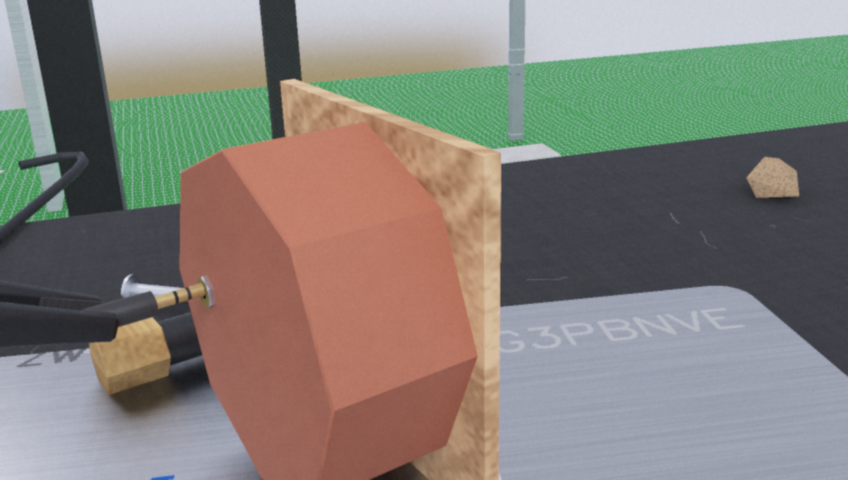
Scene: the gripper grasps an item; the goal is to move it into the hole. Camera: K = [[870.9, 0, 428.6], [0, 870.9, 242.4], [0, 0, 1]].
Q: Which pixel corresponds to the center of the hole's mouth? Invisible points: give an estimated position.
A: [203, 292]

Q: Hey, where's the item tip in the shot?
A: [204, 288]

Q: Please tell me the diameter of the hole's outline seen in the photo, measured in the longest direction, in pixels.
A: 14 px

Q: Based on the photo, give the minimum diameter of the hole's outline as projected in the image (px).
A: 4 px

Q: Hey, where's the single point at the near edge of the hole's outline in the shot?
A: [205, 292]

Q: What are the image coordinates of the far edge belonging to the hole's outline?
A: [201, 293]

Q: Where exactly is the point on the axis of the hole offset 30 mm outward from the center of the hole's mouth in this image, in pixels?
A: [91, 323]

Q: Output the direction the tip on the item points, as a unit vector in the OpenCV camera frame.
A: [0.82, -0.24, 0.52]

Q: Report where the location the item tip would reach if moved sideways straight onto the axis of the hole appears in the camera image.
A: [202, 292]

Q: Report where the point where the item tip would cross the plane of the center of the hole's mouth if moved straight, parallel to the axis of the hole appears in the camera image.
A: [204, 288]

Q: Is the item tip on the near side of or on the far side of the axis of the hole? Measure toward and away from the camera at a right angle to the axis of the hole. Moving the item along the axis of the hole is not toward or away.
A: Near side

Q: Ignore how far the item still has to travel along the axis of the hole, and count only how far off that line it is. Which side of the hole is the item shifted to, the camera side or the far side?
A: The camera side, 2 mm.
